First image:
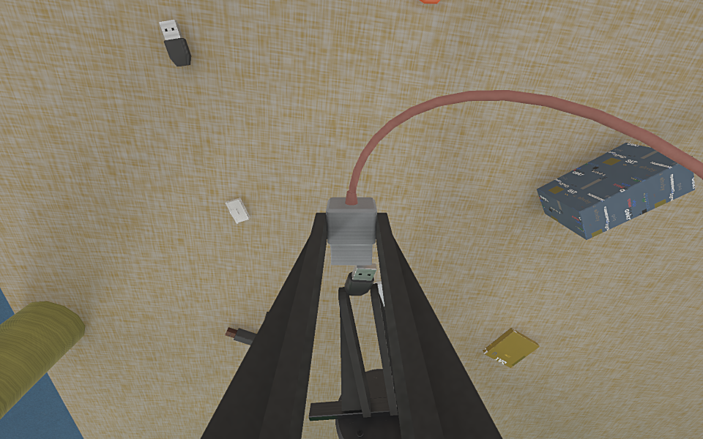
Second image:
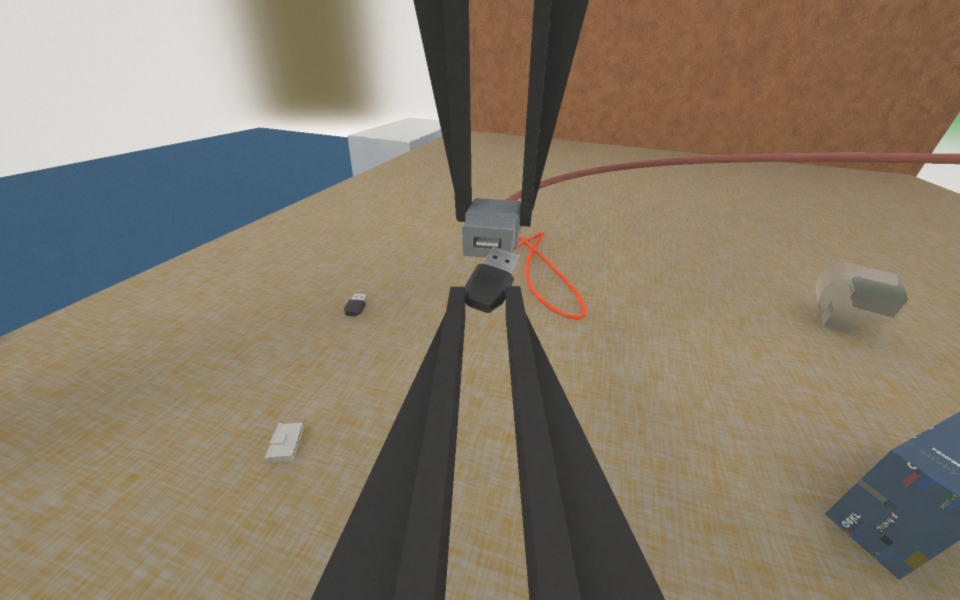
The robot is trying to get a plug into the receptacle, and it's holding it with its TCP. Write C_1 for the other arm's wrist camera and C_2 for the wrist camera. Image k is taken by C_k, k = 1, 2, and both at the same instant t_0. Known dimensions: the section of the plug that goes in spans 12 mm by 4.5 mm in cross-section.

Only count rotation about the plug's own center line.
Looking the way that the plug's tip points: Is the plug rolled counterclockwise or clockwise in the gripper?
clockwise

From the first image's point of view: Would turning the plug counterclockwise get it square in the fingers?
no
